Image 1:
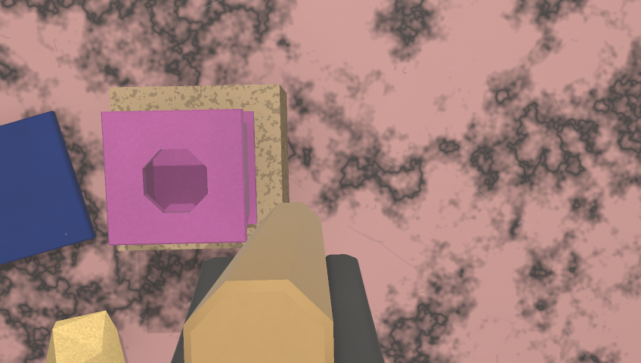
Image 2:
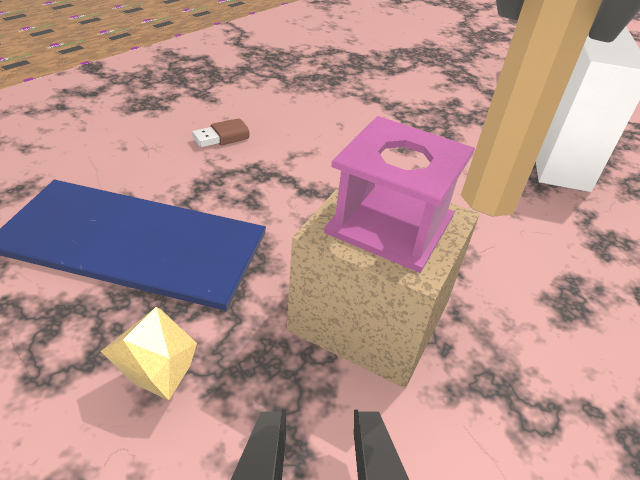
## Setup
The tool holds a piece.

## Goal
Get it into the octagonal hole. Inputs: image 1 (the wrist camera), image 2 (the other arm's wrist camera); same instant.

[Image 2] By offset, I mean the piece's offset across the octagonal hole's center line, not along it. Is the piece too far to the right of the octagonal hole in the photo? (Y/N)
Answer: Y

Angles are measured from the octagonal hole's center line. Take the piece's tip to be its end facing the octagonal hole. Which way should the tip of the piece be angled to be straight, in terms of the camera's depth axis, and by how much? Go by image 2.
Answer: Away from the camera, 3°

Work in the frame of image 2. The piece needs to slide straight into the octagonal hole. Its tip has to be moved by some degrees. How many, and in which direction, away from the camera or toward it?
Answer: 3 degrees, away from the camera.

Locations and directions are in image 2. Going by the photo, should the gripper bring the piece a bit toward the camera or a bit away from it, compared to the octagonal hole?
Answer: A bit away from the camera, 18.1 mm.
